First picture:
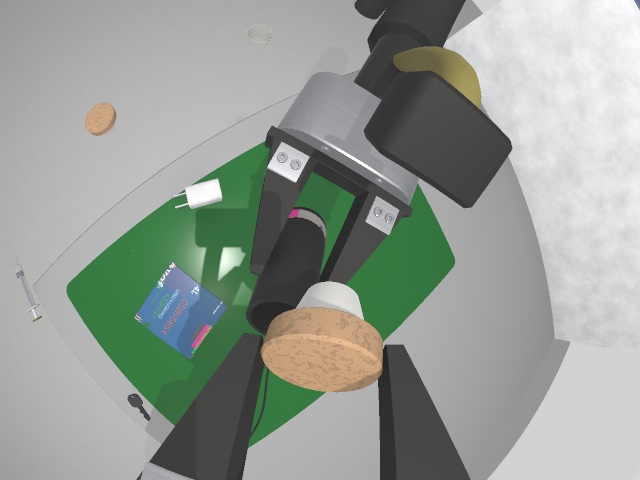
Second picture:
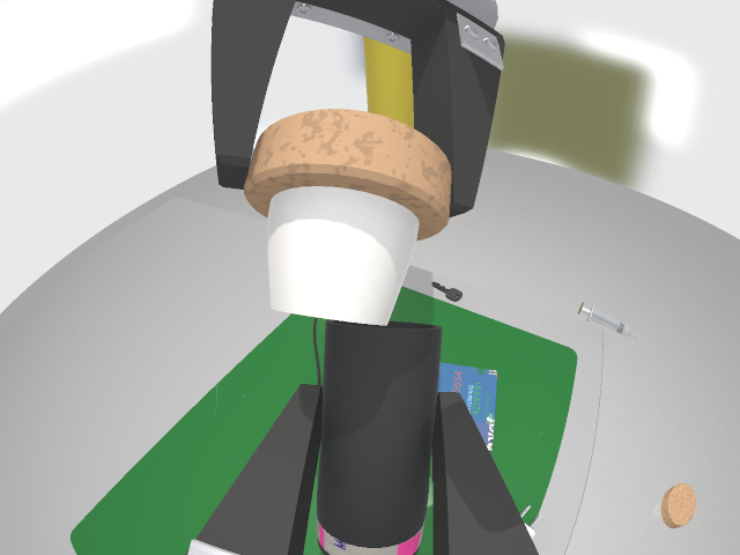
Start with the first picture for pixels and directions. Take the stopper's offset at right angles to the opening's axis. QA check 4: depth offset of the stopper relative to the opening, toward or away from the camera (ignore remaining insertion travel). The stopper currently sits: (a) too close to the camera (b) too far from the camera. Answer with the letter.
a
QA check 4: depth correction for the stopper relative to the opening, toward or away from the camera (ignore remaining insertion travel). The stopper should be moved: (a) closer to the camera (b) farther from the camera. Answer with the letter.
b
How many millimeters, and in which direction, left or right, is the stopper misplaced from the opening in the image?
21.8 mm, right
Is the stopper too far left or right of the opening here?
right
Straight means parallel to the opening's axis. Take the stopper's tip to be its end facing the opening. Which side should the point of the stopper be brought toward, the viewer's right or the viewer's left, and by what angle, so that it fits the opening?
The viewer's left, 5°
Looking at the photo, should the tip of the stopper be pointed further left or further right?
It should be pointed further left.
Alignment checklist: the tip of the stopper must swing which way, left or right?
left
